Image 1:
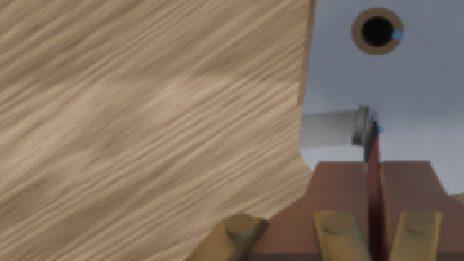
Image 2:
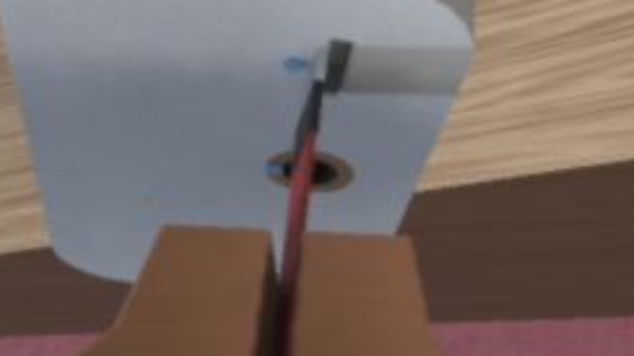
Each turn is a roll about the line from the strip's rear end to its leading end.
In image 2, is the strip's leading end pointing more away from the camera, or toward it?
away
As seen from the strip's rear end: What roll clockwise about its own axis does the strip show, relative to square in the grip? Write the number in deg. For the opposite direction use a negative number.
+15
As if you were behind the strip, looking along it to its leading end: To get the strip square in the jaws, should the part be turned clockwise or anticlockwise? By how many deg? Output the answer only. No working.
anticlockwise, 15 degrees
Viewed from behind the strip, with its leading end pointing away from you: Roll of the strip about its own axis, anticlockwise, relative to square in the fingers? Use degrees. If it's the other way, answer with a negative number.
-15
